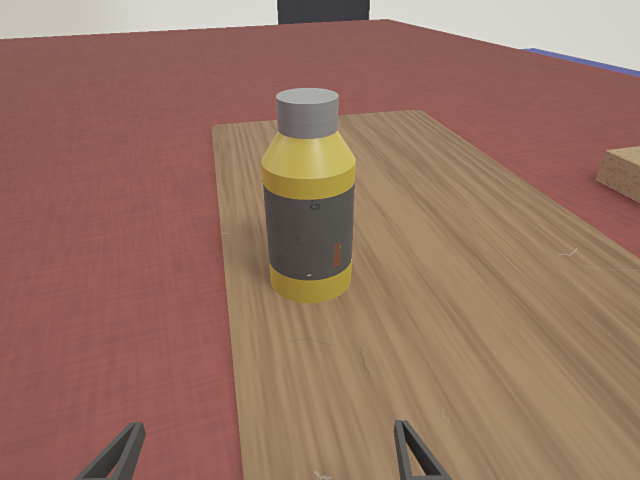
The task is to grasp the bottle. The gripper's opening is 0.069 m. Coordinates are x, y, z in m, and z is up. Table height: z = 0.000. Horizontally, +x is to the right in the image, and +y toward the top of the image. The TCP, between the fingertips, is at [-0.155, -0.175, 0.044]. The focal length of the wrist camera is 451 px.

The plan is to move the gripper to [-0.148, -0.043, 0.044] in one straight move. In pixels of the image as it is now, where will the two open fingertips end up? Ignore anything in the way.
[239, 205] and [371, 204]

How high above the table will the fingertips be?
0.044 m

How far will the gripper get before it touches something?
All the way
